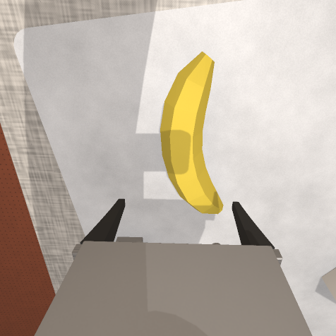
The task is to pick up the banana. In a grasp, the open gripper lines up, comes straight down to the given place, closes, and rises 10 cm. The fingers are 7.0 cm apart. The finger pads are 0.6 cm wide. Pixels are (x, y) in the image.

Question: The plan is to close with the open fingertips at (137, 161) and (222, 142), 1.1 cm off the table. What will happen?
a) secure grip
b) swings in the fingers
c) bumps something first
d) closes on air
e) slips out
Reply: a
